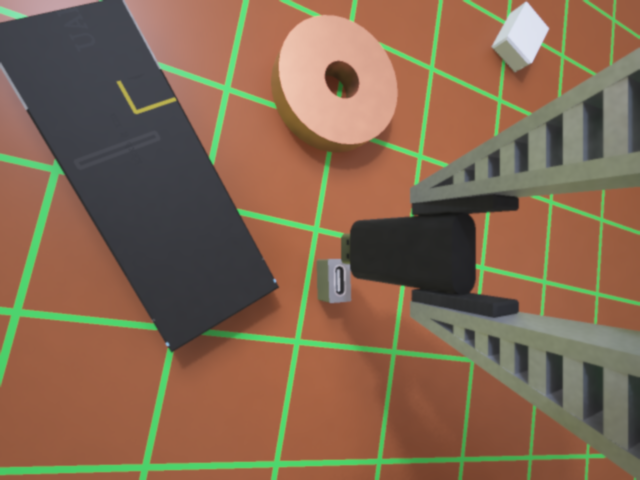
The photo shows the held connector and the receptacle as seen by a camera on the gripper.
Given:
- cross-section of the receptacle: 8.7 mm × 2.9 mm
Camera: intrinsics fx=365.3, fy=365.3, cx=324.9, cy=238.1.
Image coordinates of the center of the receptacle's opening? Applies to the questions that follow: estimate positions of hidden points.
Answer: (339, 280)
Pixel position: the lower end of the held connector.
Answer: (344, 248)
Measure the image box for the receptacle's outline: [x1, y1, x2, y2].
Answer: [335, 266, 344, 294]
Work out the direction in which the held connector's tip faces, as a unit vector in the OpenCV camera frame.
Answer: [-0.52, 0.00, 0.85]
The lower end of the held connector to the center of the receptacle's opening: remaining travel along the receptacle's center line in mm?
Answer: 12.1 mm
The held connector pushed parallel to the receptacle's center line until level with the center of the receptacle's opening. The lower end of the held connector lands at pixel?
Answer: (327, 250)
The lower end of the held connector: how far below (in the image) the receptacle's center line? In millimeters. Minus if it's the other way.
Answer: -9.1
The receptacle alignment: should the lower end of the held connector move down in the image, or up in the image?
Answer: Down
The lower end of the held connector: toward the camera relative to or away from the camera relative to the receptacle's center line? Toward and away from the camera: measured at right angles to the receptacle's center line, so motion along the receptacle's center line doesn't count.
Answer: Toward
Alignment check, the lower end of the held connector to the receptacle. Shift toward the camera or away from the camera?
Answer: Away
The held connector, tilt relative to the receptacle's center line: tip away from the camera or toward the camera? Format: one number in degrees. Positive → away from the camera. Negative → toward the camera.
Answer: -9
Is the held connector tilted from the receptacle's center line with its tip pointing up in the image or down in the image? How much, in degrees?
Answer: Up, 3 deg
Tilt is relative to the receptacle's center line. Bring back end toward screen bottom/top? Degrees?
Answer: Toward screen top, 3°
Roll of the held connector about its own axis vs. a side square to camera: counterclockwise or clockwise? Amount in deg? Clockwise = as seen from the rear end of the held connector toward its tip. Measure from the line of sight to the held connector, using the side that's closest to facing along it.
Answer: Counterclockwise, 3 deg
